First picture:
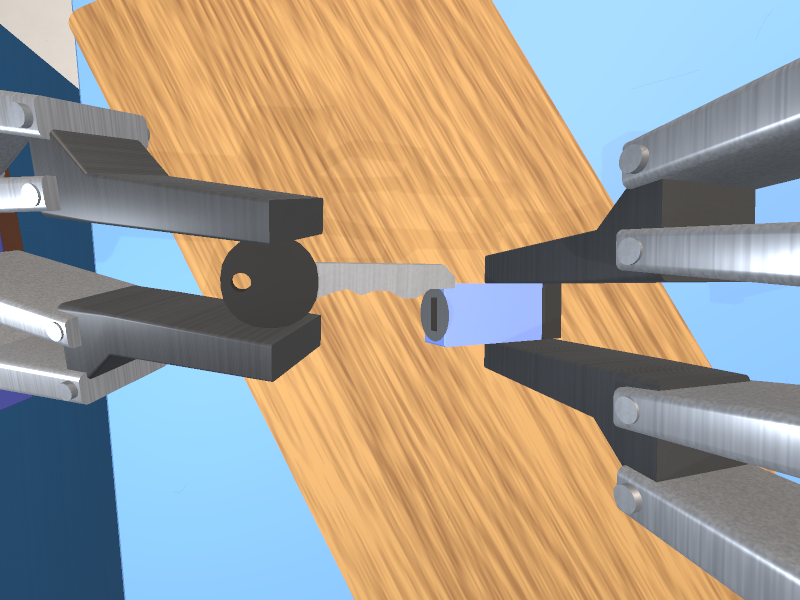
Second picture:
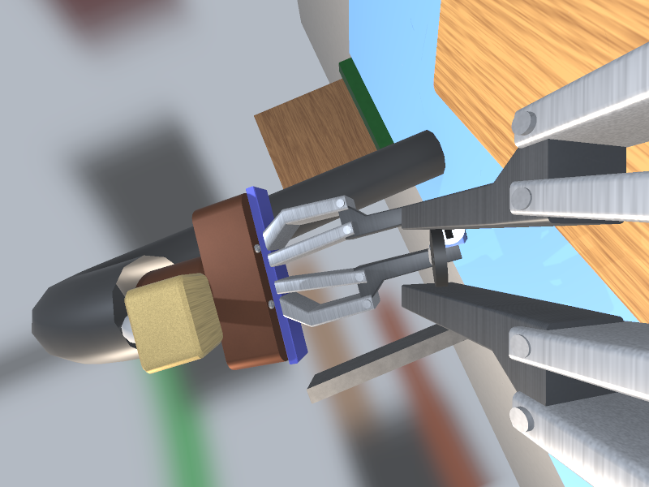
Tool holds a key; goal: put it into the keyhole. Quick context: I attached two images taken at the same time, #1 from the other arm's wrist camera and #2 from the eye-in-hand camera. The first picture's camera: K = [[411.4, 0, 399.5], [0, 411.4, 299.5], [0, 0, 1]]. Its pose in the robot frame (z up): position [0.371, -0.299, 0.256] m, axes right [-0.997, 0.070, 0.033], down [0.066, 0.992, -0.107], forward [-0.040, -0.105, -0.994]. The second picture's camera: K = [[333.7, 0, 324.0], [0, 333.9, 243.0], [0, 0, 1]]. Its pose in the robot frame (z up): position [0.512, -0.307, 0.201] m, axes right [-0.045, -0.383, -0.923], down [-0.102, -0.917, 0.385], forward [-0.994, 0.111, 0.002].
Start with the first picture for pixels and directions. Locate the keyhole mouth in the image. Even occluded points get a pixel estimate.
(434, 314)
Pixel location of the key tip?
(453, 282)
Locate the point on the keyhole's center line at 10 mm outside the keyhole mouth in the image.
(400, 315)
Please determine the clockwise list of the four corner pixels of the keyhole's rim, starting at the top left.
(430, 297), (437, 297), (437, 331), (430, 330)
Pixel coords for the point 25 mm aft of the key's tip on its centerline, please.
(351, 281)
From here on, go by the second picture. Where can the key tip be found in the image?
(431, 251)
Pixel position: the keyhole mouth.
(447, 229)
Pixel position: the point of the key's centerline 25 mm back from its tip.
(434, 254)
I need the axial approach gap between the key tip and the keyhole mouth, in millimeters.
0 mm
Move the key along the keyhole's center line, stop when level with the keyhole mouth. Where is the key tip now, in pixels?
(431, 251)
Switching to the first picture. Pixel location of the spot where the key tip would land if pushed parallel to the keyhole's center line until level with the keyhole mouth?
(454, 282)
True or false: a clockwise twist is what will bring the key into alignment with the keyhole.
False
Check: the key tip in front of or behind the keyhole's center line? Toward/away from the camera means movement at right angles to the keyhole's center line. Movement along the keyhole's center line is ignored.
In front
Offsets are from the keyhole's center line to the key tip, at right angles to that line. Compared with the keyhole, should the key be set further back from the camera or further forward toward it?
Further back
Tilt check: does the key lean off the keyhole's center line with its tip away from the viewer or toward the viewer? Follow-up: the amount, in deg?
Toward, 10.7°
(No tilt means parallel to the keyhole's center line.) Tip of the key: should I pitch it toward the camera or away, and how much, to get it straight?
Away, 10.7°
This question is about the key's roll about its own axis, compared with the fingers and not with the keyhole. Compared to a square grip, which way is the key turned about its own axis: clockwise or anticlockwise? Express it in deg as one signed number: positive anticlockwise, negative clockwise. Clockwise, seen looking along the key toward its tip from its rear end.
5.5
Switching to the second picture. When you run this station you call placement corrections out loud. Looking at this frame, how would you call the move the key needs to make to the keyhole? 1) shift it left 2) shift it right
2
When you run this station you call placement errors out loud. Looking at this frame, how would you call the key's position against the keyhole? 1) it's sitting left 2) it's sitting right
1
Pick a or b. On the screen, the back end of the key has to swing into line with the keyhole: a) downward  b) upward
a
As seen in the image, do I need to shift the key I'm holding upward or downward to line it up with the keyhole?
upward
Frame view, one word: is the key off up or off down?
down
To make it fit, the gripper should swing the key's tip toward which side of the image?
Right
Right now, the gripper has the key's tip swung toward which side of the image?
Left
